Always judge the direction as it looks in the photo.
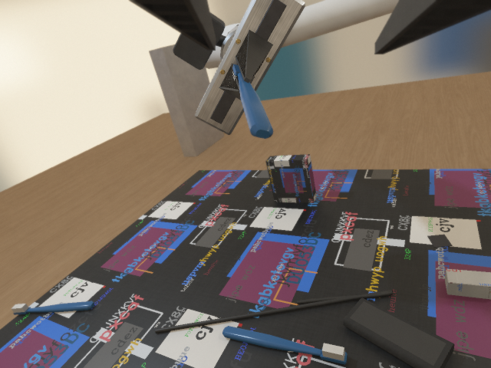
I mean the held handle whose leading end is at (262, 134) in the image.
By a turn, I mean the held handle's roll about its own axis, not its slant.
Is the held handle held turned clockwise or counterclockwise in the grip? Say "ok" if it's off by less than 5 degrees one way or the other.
counterclockwise

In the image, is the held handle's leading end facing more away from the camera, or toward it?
toward
